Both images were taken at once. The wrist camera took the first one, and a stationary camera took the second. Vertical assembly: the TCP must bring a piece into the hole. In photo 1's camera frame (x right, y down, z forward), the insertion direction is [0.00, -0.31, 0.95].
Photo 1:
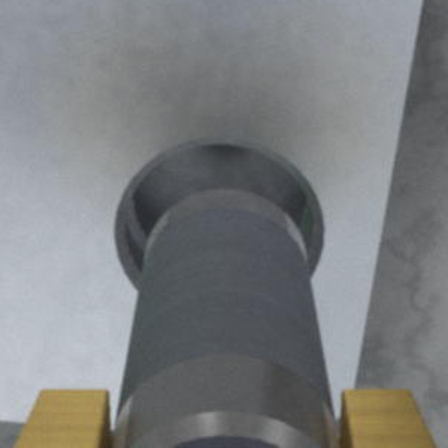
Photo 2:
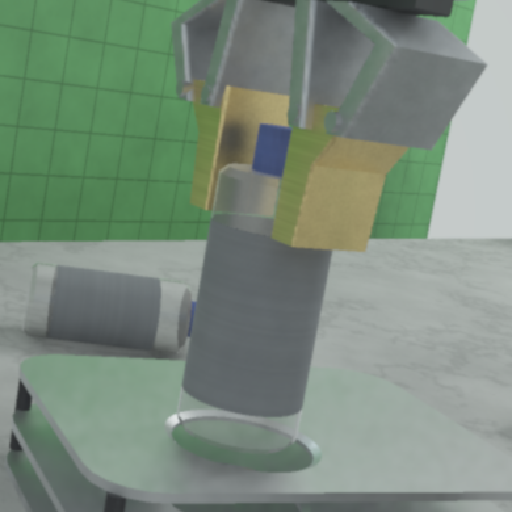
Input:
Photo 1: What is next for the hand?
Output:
Shift the piece 4 mm closer to the camera. Then guide it straight in.
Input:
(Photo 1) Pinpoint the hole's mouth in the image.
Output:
(219, 235)
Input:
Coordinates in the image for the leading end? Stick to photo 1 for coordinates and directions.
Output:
(225, 257)
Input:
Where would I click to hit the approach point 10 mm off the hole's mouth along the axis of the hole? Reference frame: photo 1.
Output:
(219, 259)
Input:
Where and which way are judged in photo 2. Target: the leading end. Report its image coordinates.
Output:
(235, 432)
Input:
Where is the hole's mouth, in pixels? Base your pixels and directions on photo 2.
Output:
(242, 438)
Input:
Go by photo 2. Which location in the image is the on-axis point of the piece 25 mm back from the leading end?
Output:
(251, 343)
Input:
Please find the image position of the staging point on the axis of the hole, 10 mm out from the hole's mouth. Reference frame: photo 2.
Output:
(249, 404)
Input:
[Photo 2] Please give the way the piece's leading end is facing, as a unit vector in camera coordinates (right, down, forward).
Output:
[-0.17, 0.98, 0.14]
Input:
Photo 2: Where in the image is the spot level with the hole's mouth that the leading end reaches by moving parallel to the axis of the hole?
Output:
(233, 441)
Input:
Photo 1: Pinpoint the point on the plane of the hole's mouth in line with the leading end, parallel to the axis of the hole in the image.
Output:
(225, 251)
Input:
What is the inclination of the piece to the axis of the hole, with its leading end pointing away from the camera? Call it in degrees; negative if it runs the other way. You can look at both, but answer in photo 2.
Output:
0
